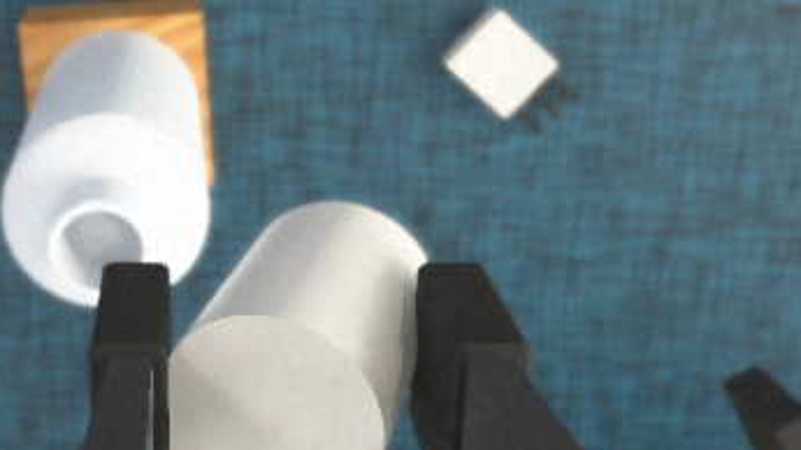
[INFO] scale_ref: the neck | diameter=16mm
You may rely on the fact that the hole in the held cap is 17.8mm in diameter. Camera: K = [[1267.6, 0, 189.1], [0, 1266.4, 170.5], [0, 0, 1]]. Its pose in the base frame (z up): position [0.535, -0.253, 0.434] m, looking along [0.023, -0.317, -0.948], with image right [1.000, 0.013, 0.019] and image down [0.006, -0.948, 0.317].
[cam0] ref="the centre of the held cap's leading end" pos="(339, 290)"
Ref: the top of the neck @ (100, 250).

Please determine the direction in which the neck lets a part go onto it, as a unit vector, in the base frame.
[0.00, 0.00, -1.00]
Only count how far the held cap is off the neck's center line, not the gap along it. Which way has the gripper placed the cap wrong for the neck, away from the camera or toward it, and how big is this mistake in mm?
Toward the camera, 9.7 mm.
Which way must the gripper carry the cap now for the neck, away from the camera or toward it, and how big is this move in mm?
Away from the camera, 9.7 mm.
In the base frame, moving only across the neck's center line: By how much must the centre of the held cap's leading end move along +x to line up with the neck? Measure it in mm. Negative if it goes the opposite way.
-30.0
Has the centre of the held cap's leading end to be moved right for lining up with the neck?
No
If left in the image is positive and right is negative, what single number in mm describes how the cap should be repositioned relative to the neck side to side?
+31.0 mm
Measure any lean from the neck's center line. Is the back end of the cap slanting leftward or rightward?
It slants leftward.
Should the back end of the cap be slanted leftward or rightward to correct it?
It should be slanted rightward.
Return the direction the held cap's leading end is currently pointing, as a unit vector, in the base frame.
[0.34, 0.02, -0.94]
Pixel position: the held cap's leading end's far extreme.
(343, 376)
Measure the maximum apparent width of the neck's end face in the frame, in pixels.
106 px
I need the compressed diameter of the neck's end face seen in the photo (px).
98 px
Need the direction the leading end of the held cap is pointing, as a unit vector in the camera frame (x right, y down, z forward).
[0.33, -0.32, 0.89]
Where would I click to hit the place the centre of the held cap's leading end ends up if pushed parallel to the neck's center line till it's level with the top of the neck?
(302, 174)
